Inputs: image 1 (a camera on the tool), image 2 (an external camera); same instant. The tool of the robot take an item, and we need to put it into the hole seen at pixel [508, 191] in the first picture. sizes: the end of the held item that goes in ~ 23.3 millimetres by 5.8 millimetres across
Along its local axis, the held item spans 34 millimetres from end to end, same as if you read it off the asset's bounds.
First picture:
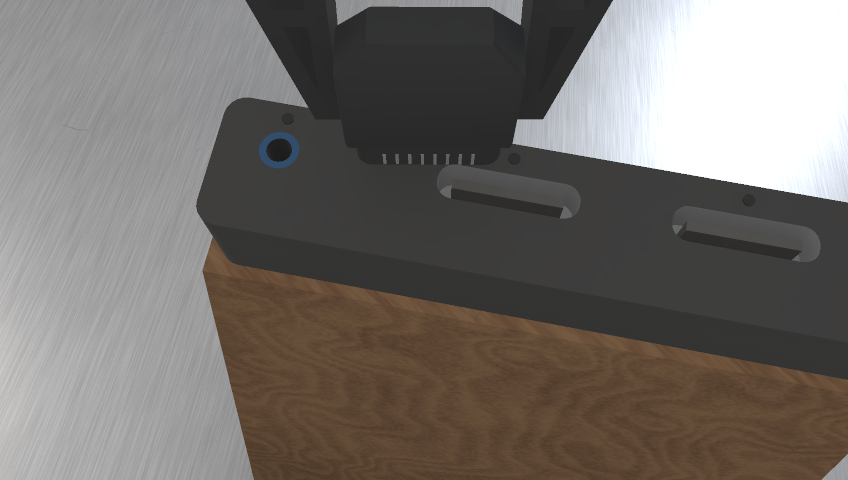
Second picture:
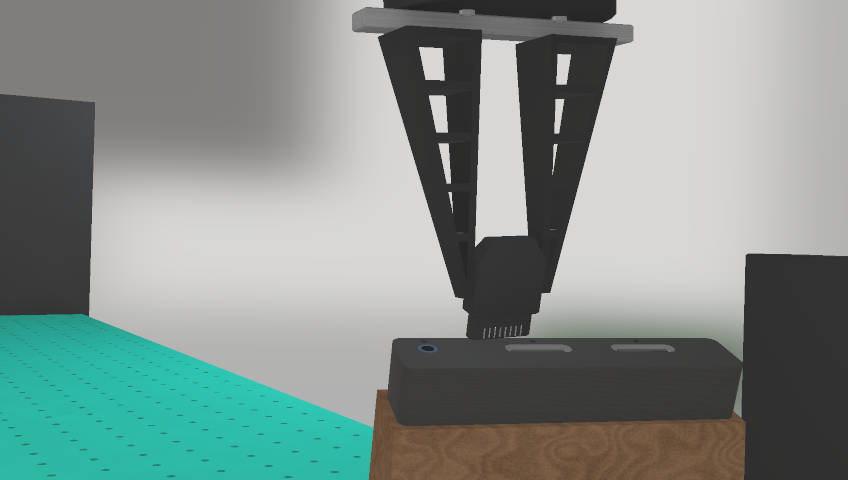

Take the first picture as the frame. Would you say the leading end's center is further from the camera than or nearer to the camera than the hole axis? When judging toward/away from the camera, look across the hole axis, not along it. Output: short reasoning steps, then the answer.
The first picture: leading end at (428, 149), hole at (508, 191)
The second picture: leading end at (497, 334), hole at (538, 348)
Let g be the gap along the axis, d the offset away from the first picture's camera, and s the offset to the right in the first picture
s ≈ -13.6 mm
In the first picture it looks 4.1 mm out along the axis: 0.41 g + 0.91 d + 0.1 s = 4.1
In the second picture it looks 2.3 mm out along the axis: 0.92 g + 0.34 d + 0.18 s = 2.3
Solving: g = 3.5 mm, d = 4.4 mm
Final answer: further

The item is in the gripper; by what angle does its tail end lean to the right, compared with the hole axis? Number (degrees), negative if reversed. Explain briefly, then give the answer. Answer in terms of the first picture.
Leading end at (428, 149)
30 mm back along its center line: (429, 43)
If it were straight, that would be at (428, 46)
The difference has a component of 0.7 px to the right
At about 7.65 px/mm, that's 0.7 / 7.65 = 0.1 mm
Its tail end leans asin(0.1 / 30) = 0° that way
Final answer: 0

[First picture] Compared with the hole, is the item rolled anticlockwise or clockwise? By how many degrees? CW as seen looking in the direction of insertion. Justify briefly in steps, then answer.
Across its leading end, its midline runs from (357, 149) to (499, 149)
Matched to the hole, that would run from (358, 136) to (498, 161)
So it's rolled about 11° anticlockwise
Final answer: anticlockwise, 11°

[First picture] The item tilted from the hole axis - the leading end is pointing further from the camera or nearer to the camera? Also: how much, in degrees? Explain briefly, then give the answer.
If it were straight, the item would be seen about 26° from end-on
It's seen about 27° from end-on
Its tail end leans 27 - 26 = 1° further from the camera, so its leading end points nearer to the camera
Final answer: nearer, 1°
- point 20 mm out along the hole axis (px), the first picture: (520, 134)
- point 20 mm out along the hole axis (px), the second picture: (546, 293)
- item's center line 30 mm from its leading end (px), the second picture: (508, 250)
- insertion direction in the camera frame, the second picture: [-0.10, 0.95, 0.29]
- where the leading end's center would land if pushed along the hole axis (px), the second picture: (496, 344)
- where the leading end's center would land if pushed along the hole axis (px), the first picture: (428, 158)
